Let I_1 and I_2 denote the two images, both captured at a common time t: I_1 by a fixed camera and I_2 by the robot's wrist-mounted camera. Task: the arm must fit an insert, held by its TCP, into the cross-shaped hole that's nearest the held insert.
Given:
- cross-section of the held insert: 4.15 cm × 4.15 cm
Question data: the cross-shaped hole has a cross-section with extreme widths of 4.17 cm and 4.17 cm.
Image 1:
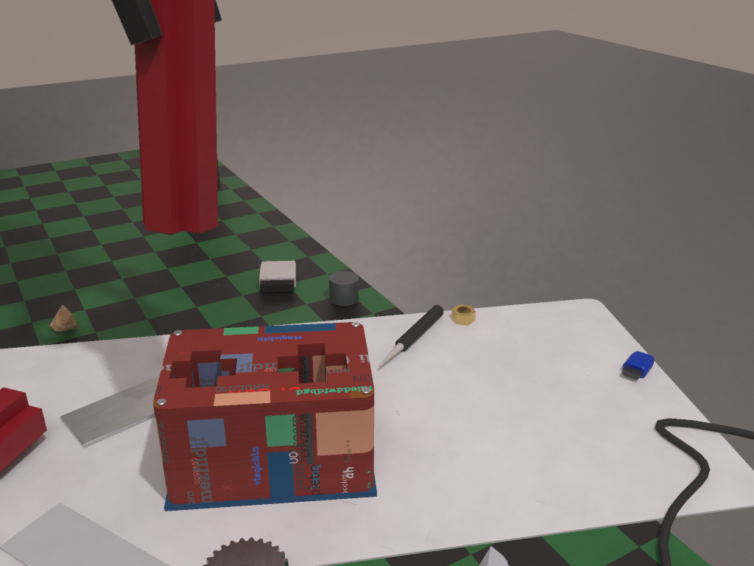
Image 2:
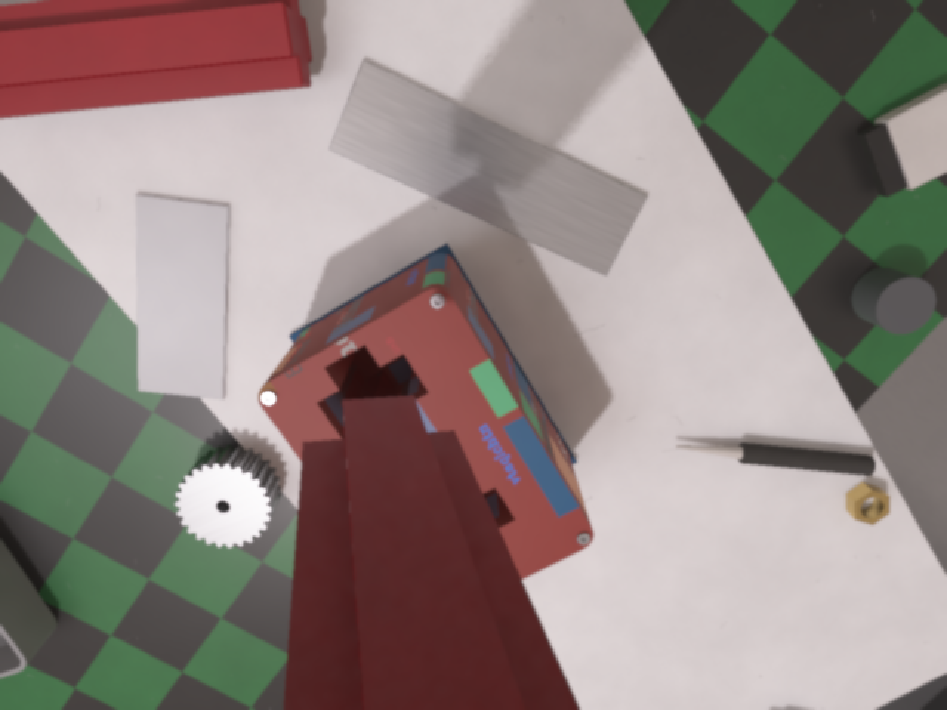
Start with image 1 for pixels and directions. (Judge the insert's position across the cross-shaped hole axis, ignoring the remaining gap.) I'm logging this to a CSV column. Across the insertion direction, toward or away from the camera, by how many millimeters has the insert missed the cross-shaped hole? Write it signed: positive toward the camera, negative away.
-20.6
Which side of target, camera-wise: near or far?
Far.
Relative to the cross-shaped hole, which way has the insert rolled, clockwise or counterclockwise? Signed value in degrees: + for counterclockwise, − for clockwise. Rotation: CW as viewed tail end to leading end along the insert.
-30
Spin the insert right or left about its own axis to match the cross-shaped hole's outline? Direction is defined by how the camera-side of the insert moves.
Right
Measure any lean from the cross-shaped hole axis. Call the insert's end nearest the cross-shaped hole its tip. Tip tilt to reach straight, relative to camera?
9° away from the camera.
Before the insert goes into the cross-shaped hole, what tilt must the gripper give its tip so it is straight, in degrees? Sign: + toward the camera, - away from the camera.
-9°
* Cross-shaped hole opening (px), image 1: [203, 368]
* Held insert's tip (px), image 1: [180, 226]
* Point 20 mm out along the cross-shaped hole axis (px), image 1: [200, 342]
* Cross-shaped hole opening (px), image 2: [372, 398]
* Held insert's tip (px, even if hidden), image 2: [381, 466]
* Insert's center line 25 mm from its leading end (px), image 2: [388, 508]
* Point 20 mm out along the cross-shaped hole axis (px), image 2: [366, 417]
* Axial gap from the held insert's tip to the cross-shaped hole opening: 0.0912 m
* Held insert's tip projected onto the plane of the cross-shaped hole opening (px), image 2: [405, 360]
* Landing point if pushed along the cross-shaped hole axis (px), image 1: [196, 352]
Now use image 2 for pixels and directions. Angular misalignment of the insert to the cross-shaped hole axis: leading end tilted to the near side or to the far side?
Far side
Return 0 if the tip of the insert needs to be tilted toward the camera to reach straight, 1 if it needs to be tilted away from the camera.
0
